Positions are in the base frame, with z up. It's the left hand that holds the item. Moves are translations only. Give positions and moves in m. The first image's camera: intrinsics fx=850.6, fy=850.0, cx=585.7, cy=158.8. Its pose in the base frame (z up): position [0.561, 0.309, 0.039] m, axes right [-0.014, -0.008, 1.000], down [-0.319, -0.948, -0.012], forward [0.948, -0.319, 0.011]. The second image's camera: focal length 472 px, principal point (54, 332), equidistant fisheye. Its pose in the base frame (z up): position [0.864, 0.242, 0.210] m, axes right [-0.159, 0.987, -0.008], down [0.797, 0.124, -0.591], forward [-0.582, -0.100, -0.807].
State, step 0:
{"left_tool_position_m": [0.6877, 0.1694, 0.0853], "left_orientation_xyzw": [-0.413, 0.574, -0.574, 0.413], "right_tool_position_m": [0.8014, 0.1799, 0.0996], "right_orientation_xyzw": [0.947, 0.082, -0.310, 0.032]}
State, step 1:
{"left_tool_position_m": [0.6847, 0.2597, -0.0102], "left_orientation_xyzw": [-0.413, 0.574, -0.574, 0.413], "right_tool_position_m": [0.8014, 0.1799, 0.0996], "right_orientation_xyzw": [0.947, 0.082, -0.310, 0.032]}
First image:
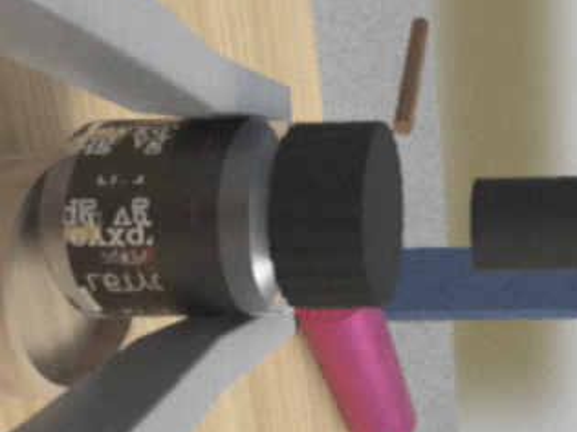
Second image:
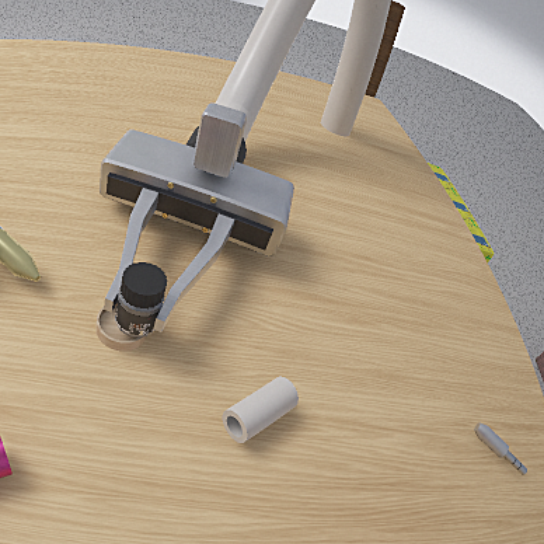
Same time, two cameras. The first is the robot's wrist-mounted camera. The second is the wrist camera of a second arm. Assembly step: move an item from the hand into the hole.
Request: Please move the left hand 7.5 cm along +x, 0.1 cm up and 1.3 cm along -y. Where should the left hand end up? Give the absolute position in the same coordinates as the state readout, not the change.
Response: [0.7597, 0.2467, -0.0092]
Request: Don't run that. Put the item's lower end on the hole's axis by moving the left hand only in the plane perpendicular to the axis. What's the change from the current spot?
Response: [-0.0009, -0.0083, 0.0000]
